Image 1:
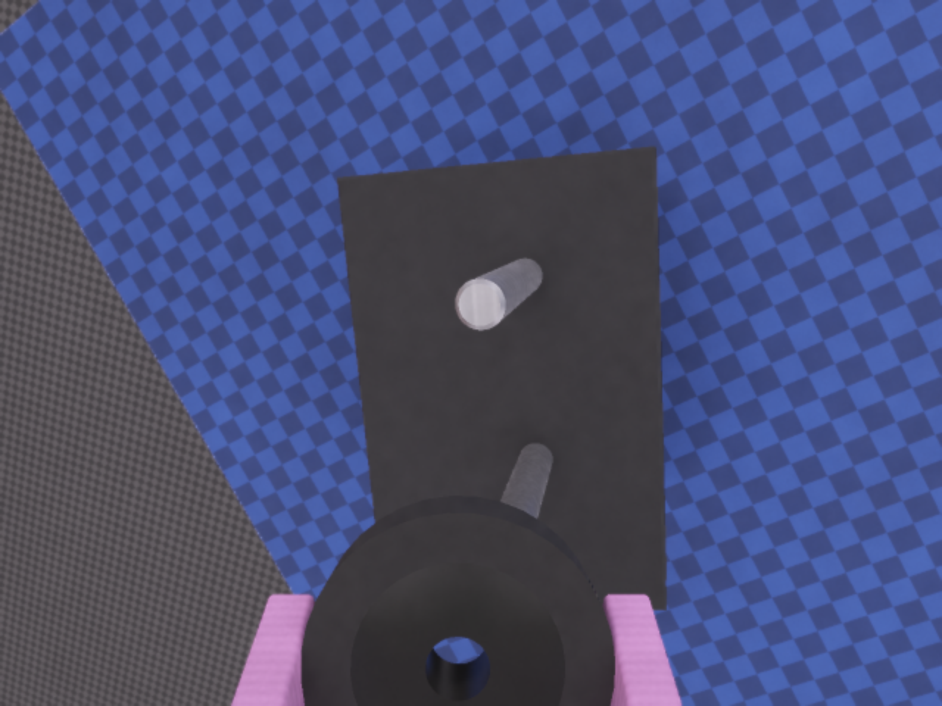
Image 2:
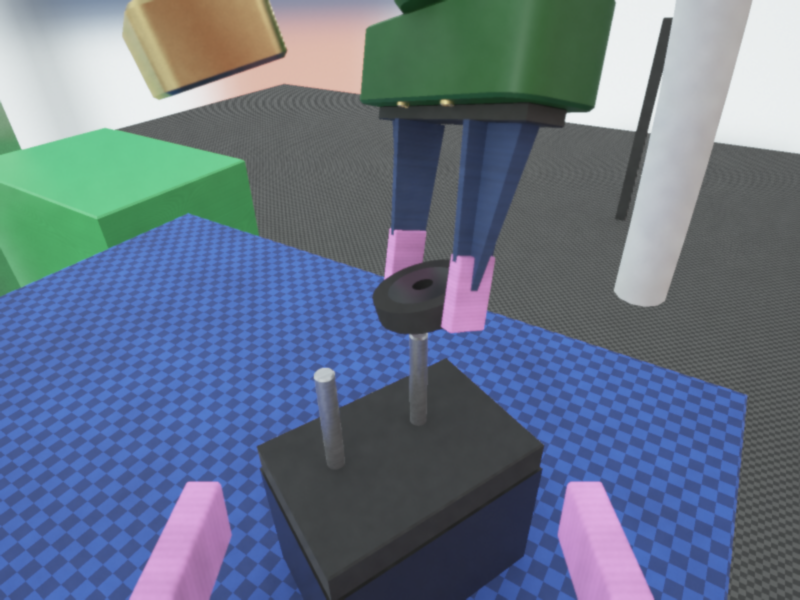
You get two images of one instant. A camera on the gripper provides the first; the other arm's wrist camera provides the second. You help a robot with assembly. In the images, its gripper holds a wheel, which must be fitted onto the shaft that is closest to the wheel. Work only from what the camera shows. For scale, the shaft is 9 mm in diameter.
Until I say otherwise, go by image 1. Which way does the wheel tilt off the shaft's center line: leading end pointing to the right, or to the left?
Left

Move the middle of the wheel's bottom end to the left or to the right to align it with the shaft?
Right

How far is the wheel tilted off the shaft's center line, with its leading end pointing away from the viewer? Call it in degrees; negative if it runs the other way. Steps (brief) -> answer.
Leading end at (459, 634)
10 mm back along its center line: (458, 664)
If it were straight, that would be at (443, 674)
The difference has a component of 12.9 px toward the viewer
At about 5.68 px/mm, that's 12.9 / 5.68 = 2.3 mm
Its rear end leans asin(2.3 / 10) = 13° that way, so its leading end points away from the viewer
Answer: 13

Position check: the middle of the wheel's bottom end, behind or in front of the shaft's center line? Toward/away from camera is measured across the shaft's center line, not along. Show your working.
Image 1: leading end at (459, 634), shaft at (498, 567)
Image 2: leading end at (428, 305), shaft at (418, 333)
Let g be the gap along the axis, d the offset away from image 1's camera, and s the offset to the right in image 1
s ≈ -2.5 mm
In image 1 it looks 12.1 mm out along the axis: 0.51 g + 0.86 d + 0.02 s = 12.1
In image 2 it looks 12.4 mm out along the axis: 0.79 g + 0.14 d + 0.6 s = 12.4
Solving: g = 16.9 mm, d = 4.1 mm
Answer: Behind
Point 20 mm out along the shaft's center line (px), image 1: (476, 631)
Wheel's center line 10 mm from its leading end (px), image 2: (423, 286)
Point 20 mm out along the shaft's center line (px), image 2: (418, 298)
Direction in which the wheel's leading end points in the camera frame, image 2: [0.27, 0.85, 0.45]
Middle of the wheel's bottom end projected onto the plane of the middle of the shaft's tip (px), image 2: (428, 335)
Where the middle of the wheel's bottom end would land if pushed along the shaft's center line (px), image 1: (479, 581)

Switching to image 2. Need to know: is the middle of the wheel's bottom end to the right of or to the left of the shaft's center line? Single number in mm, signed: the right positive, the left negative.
4.5

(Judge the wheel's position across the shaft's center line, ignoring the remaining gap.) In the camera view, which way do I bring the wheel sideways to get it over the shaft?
To the left
